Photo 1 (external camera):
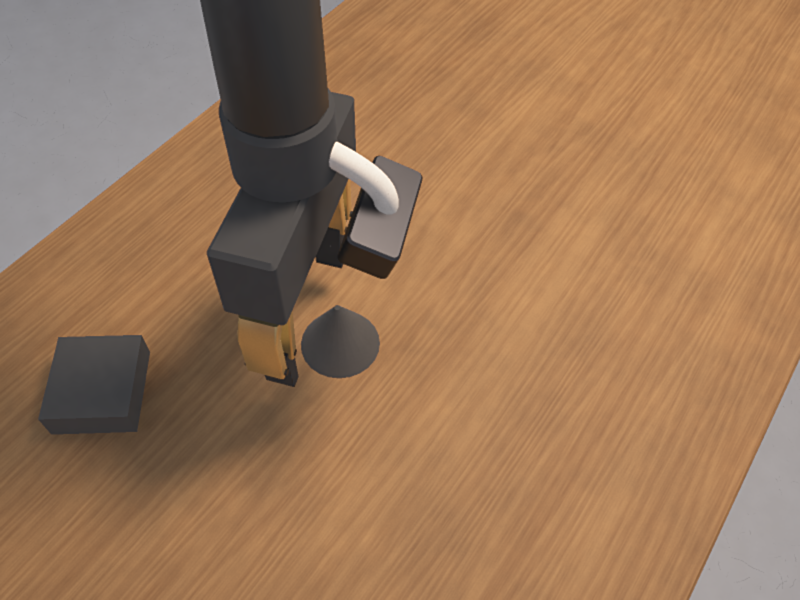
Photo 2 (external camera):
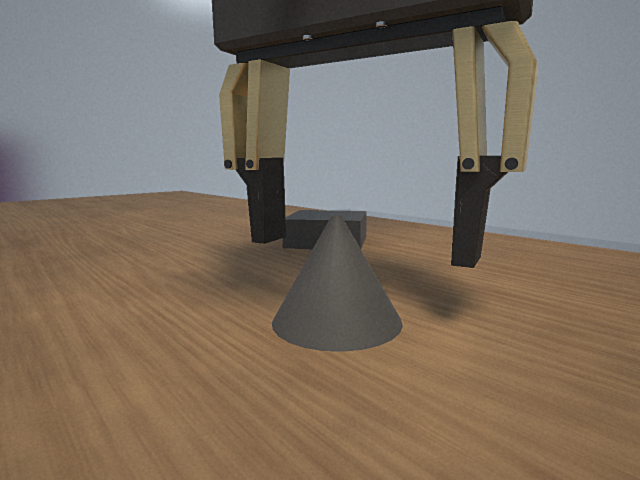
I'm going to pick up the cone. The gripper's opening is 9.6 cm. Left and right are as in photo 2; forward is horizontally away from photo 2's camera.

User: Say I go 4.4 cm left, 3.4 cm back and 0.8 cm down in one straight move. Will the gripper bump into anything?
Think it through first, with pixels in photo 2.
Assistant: Path of the gripper's tip: [355, 248] to [258, 285]
Height above the table: 2.9 cm to 2.2 cm
Nothing is in the way.
Answer: No.
